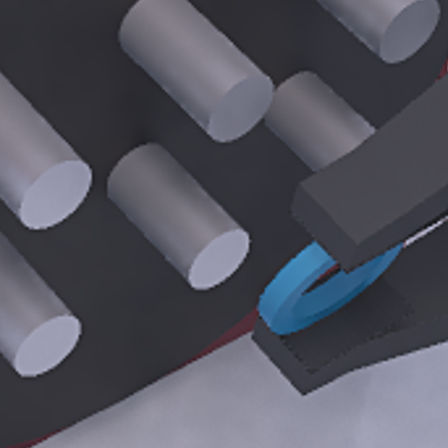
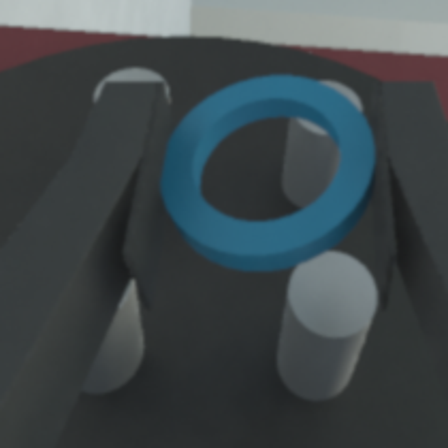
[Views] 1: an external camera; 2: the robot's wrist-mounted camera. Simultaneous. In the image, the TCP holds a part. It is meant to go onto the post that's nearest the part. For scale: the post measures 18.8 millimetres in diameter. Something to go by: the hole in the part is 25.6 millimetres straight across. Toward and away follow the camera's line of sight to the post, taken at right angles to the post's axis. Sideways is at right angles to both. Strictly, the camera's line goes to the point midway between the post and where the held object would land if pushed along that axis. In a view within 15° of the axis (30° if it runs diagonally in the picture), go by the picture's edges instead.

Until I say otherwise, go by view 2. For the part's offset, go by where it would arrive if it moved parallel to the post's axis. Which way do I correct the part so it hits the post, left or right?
right
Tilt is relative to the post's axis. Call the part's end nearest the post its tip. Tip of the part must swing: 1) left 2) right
1
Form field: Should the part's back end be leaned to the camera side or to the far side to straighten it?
The back end should be leaned 2° to the far side.
